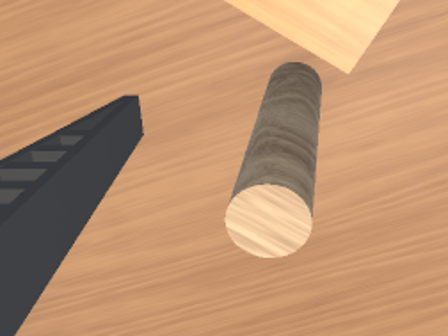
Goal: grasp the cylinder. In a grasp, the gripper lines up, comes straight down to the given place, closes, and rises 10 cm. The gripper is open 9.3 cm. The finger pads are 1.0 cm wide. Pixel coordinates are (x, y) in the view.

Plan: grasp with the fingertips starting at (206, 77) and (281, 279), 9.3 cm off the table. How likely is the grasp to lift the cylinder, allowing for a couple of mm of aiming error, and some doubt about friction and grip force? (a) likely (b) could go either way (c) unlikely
b
